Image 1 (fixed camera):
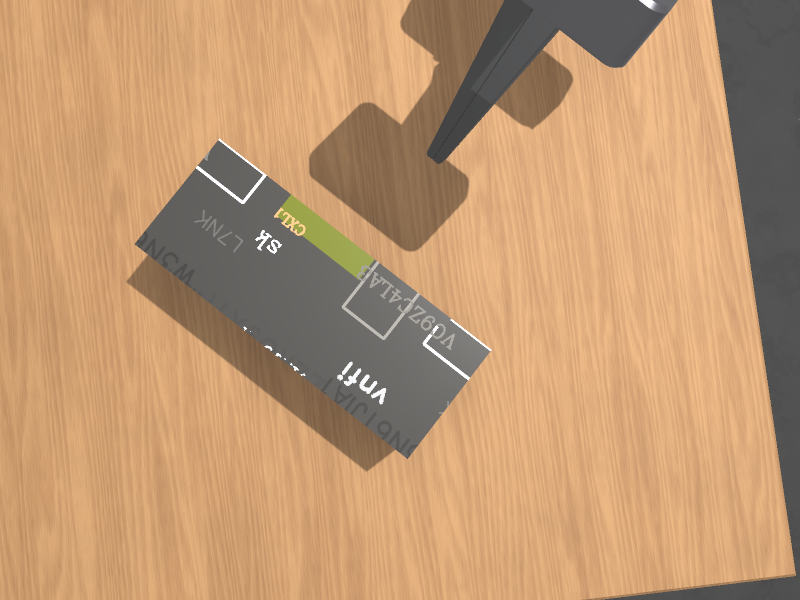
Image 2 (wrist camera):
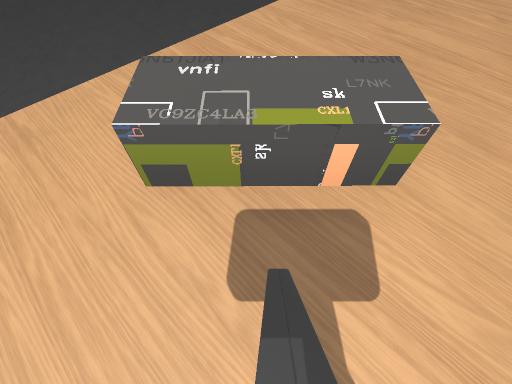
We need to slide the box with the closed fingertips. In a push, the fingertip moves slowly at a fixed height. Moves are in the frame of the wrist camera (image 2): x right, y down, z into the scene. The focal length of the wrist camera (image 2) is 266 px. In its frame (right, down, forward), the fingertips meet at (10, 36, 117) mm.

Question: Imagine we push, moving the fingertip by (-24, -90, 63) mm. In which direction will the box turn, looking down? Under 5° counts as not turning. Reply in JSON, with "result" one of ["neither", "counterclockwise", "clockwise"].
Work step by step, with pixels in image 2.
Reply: The push goes from (277, 274) to (234, 113).
In image 2, it goes mostly up.
The center of mass is at (271, 122). Projected to the push's height, it's at (270, 131).
The push's line passes left of the center of mass.
Pushing up, left of the center of mass, turns it clockwise.
Answer: {"result": "clockwise"}

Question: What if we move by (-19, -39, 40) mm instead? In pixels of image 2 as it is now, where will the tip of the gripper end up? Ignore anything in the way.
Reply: (239, 187)

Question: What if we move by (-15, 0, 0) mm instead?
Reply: (244, 274)

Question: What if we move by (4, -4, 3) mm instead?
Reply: (285, 262)
